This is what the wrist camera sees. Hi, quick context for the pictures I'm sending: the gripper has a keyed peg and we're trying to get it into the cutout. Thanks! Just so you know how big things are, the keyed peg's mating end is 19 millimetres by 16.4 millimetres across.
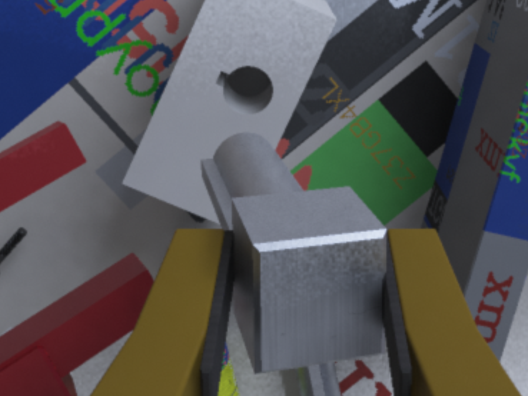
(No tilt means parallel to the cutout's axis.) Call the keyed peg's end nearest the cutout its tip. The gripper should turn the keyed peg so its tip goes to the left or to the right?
So the tip goes to the right.
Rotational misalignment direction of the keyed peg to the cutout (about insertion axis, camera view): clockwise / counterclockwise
counterclockwise
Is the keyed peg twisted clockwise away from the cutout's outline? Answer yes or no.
No
